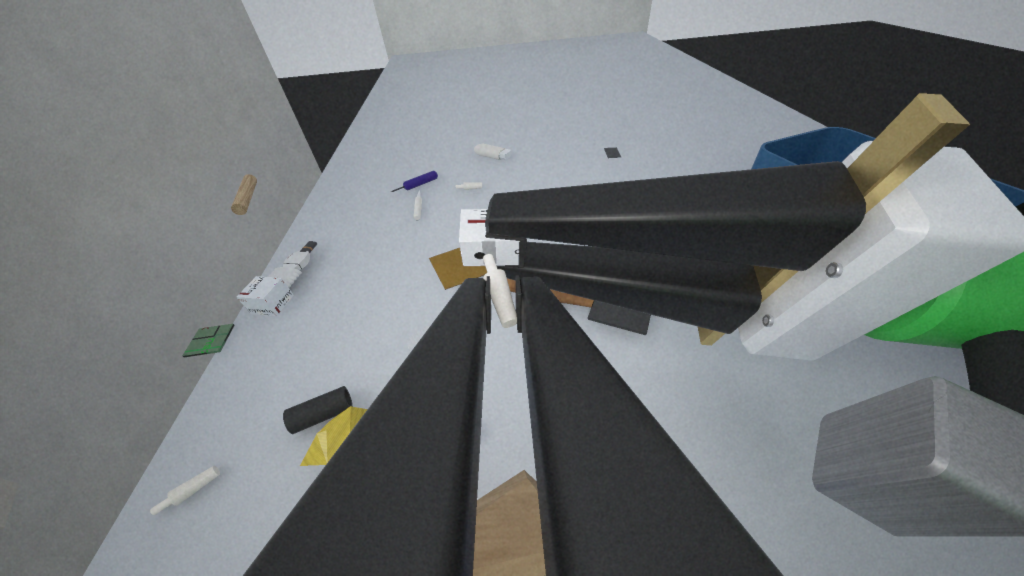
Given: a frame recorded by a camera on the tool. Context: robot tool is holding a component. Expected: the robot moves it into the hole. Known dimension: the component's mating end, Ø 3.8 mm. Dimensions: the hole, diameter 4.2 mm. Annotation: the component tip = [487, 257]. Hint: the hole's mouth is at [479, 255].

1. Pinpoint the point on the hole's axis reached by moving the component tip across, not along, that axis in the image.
[479, 257]
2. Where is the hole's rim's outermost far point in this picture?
[479, 259]
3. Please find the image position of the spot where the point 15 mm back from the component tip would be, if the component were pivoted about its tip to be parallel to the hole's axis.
[487, 290]
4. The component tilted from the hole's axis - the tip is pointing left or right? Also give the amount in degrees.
16° left
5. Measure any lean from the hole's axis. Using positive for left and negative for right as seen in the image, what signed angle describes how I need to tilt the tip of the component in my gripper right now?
-16°
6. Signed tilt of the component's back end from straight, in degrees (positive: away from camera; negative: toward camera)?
+2°
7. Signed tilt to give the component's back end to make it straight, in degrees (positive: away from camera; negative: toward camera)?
-2°
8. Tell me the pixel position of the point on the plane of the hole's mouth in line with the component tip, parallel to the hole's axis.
[487, 255]
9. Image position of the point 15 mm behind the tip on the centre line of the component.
[498, 289]
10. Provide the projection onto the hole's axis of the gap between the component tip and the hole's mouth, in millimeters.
0.6
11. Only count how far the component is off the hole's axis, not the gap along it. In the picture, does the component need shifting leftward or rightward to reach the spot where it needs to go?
It needs shifting leftward.
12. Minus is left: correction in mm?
-3.0 mm
